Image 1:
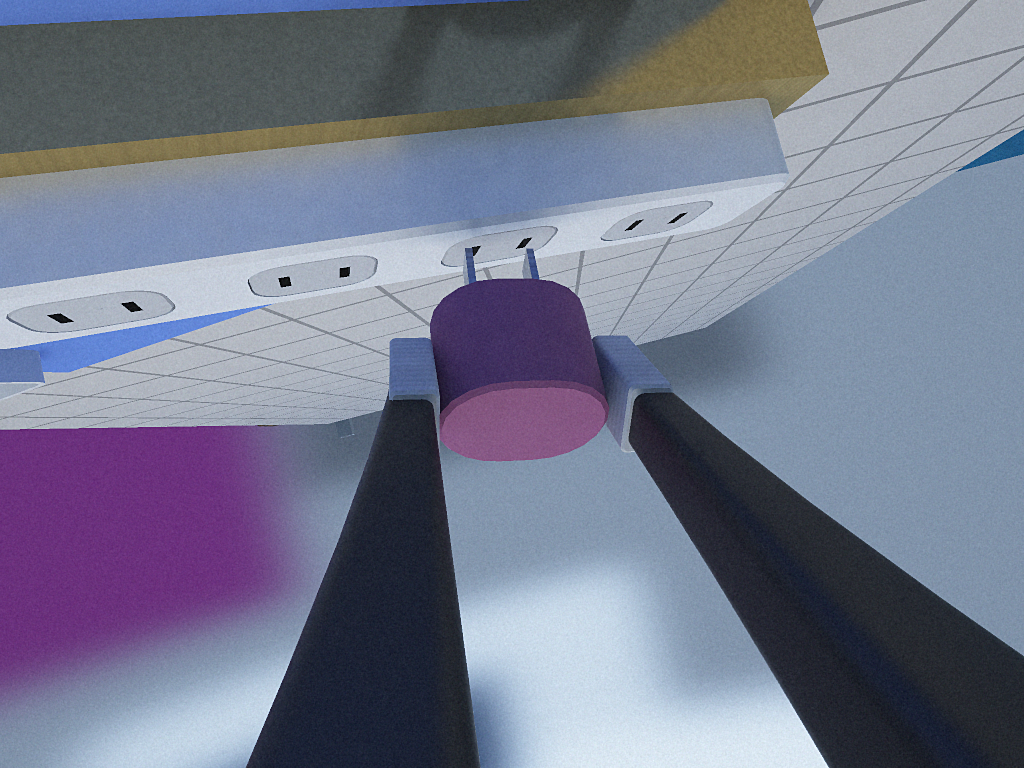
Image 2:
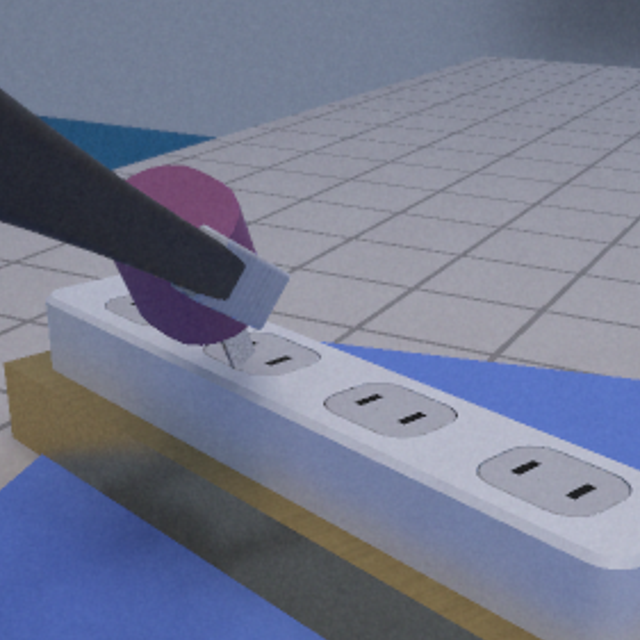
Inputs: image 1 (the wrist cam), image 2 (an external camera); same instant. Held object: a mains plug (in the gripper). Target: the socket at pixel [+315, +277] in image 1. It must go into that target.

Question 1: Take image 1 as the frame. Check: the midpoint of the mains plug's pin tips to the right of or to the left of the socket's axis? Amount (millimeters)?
right, 38 mm
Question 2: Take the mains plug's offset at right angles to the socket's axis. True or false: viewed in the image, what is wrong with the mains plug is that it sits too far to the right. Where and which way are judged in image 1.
True
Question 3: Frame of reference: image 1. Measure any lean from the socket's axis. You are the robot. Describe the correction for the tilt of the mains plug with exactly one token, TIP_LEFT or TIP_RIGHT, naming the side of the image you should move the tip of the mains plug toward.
TIP_LEFT
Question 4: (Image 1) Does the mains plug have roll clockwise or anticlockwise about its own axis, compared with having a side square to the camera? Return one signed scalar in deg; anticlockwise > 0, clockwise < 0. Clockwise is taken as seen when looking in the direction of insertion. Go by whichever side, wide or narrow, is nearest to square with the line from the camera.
-13
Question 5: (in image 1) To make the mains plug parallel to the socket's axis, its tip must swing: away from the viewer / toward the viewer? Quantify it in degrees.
toward, 32 degrees
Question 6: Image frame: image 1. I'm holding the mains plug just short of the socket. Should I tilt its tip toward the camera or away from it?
Toward the camera.
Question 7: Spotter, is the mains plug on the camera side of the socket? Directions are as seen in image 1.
Yes
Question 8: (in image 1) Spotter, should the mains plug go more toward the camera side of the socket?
No
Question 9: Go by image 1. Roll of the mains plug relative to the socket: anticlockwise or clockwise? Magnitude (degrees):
anticlockwise, 2 degrees
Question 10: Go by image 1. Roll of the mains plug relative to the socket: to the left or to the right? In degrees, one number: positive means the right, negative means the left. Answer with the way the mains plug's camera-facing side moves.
-2
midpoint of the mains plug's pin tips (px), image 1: x=497, y=258
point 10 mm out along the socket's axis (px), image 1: x=325, y=321
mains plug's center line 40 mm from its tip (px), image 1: x=522, y=416
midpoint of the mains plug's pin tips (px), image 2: x=224, y=348
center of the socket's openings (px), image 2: x=390, y=408
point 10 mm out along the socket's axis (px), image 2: x=392, y=365
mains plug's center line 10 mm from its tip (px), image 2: x=212, y=319
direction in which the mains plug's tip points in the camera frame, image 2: [0.19, 0.52, 0.83]
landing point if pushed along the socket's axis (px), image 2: x=224, y=377
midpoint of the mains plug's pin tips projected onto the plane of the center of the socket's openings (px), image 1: x=489, y=226
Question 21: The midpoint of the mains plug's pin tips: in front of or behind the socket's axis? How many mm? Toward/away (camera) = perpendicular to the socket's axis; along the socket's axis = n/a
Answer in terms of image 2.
behind, 16 mm
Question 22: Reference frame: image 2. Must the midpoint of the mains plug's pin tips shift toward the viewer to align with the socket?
yes
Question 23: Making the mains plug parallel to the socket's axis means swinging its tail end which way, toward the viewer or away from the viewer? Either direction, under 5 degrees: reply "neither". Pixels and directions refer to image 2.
away
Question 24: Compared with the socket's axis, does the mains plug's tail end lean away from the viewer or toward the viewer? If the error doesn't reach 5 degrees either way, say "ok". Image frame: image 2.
toward
